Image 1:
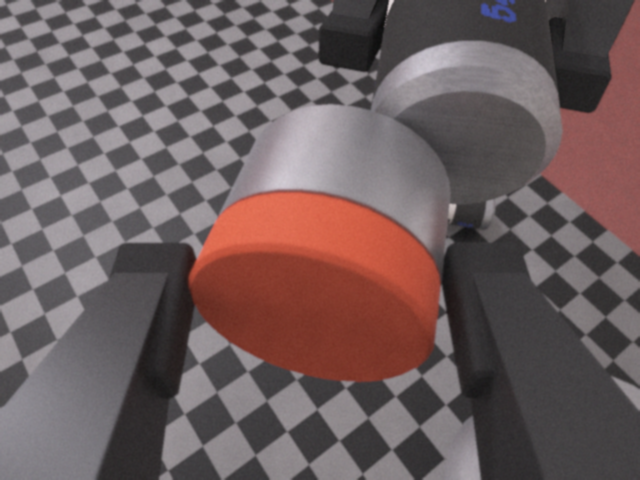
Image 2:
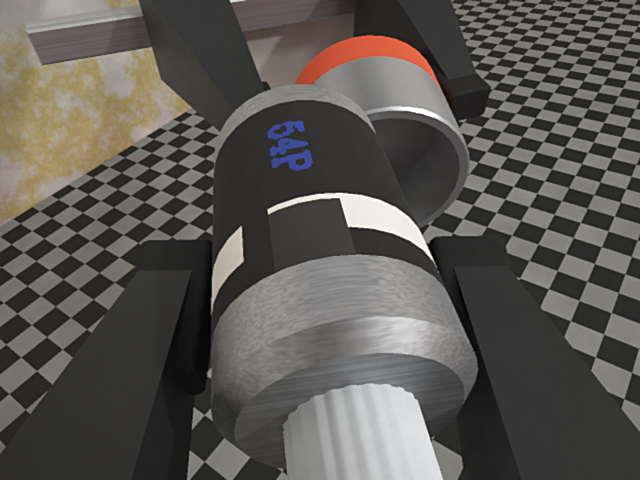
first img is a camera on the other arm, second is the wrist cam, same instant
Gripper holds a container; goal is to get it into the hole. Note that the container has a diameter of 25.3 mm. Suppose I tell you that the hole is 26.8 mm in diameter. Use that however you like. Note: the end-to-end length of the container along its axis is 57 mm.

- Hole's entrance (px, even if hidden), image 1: x=346, y=188
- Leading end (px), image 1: x=458, y=155
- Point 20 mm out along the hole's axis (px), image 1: x=369, y=108
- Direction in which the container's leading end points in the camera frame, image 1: [-0.17, 0.83, -0.54]
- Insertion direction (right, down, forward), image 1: [-0.24, 0.76, -0.60]
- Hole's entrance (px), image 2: x=382, y=183
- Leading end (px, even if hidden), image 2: x=296, y=154
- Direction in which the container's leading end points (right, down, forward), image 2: [-0.15, -0.67, 0.72]
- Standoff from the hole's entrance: 0.0013 m
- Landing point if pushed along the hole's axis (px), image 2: x=295, y=149
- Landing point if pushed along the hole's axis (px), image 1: x=458, y=161
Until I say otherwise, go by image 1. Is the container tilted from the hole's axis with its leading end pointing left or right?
Right
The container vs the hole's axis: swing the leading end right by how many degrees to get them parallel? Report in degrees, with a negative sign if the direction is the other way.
-4
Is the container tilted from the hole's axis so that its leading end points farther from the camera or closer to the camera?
Farther
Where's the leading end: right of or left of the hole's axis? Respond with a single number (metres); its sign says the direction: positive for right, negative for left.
+0.0146
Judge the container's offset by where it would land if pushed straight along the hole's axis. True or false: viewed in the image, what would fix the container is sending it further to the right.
False
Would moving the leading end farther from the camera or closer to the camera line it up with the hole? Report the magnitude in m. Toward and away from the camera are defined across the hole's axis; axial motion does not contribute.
Farther, 0.0089 m
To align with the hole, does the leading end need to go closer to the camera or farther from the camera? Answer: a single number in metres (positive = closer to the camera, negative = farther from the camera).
-0.0089
